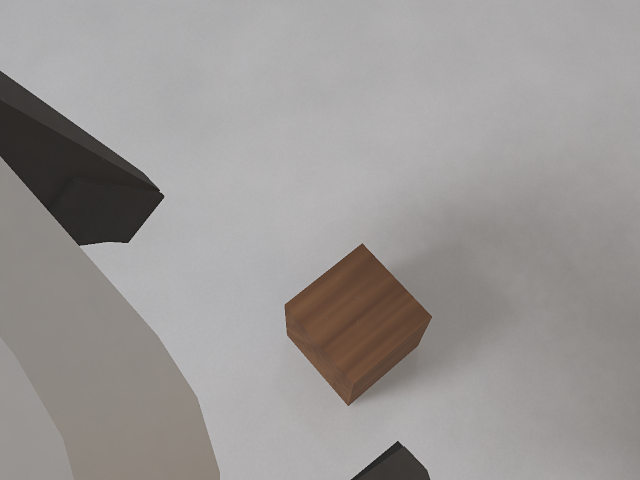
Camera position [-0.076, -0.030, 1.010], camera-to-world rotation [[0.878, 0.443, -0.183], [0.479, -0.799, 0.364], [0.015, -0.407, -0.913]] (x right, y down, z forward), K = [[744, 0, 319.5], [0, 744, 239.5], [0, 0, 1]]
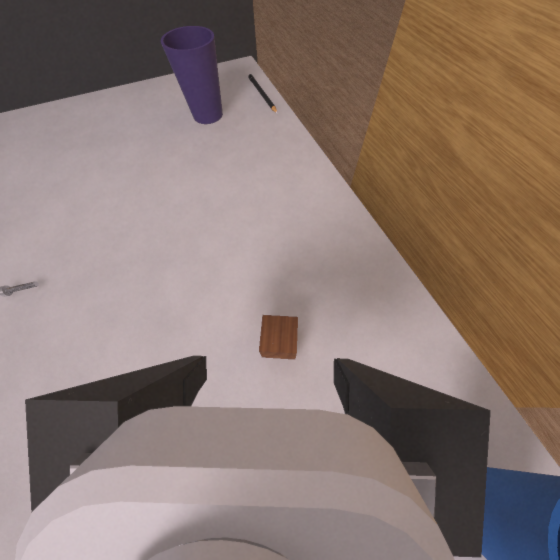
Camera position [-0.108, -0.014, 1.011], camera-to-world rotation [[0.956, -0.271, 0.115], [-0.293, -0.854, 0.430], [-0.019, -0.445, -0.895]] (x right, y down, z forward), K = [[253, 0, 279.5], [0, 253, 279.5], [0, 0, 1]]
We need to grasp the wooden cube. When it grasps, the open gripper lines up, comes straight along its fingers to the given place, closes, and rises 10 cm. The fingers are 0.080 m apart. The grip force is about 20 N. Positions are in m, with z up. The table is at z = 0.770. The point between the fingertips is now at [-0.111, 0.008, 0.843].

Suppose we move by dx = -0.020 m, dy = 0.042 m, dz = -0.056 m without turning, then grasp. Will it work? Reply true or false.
false

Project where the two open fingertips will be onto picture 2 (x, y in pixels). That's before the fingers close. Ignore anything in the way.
[193, 335] and [283, 337]

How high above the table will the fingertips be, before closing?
0.017 m
